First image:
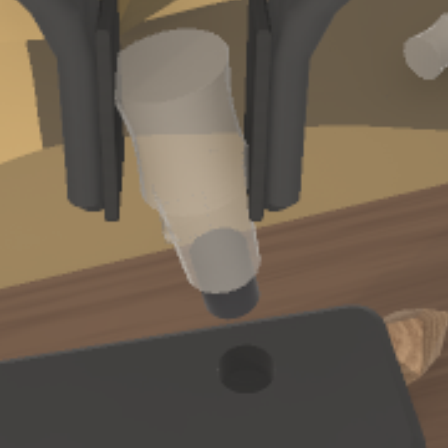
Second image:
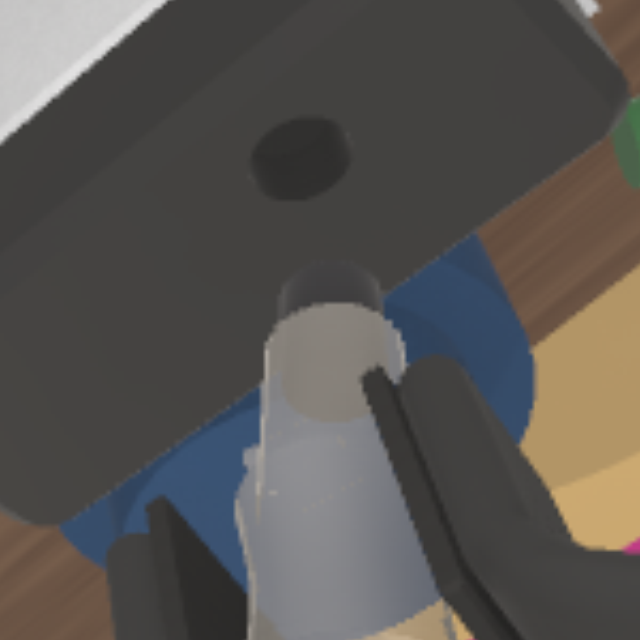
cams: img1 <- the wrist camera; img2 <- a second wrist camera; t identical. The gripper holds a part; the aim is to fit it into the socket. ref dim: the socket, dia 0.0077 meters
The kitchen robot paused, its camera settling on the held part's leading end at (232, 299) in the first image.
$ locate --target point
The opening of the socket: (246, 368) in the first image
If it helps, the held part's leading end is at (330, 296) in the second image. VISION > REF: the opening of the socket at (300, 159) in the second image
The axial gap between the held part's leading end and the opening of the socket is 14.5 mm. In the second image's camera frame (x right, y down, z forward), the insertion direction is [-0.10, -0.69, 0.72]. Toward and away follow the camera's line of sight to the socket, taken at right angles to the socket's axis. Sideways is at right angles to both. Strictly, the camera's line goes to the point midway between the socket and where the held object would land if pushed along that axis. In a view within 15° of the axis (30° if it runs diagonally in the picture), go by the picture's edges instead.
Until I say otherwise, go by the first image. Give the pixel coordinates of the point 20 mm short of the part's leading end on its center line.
(197, 173)

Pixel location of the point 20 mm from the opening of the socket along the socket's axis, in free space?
(244, 273)

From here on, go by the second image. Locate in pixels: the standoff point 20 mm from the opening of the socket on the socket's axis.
(372, 343)

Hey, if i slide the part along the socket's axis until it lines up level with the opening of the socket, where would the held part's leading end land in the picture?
(281, 167)

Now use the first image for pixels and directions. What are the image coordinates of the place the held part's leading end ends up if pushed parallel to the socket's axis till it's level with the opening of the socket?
(235, 367)

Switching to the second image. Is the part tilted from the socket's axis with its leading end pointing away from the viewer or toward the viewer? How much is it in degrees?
4.9° away

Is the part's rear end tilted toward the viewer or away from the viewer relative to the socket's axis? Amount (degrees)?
4.9° toward

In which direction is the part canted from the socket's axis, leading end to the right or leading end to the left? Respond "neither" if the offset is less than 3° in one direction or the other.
right

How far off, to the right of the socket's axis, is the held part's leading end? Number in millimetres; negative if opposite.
-1.5

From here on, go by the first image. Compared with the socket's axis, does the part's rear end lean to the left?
yes
